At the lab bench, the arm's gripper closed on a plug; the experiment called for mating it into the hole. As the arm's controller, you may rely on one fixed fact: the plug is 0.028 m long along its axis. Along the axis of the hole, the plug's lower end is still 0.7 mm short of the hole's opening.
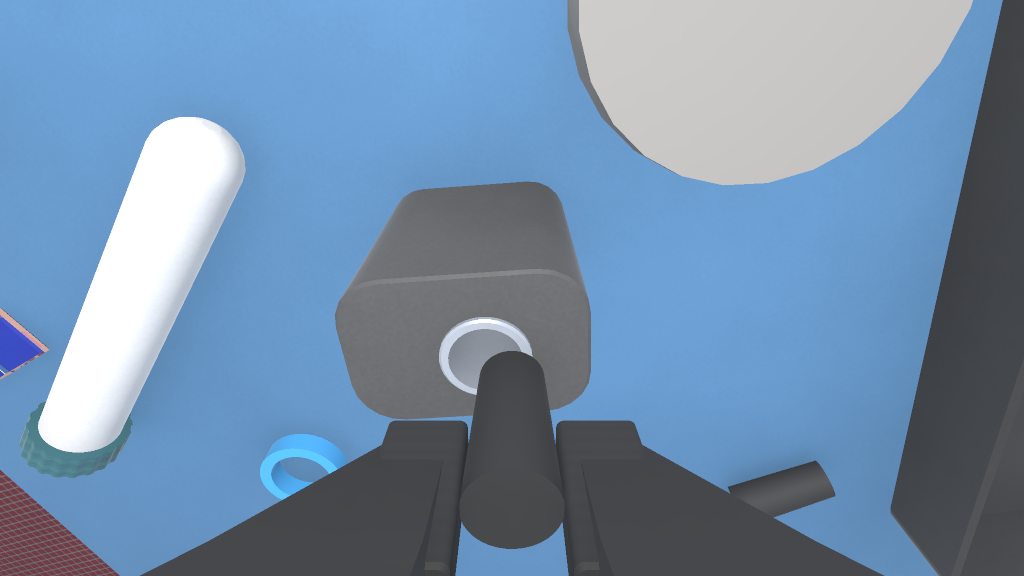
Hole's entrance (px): (485, 360)
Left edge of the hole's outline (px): (448, 359)
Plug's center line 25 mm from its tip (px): (511, 492)
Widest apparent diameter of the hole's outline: 75 px
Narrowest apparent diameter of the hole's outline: 61 px
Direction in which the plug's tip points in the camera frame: [0.00, -0.38, 0.92]
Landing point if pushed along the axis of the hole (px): (511, 376)
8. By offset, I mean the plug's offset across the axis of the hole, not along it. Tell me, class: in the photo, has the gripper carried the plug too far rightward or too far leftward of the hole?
It has carried it too far rightward.
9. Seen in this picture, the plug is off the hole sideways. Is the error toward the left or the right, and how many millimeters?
Toward the right, 4 mm
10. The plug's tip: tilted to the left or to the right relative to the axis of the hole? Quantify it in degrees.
0 degrees
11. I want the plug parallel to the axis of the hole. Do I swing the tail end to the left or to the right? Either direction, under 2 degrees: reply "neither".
neither
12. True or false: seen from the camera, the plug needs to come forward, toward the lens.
True
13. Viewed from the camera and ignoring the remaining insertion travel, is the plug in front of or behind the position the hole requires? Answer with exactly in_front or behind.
behind
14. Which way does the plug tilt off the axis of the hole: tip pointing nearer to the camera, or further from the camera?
Further
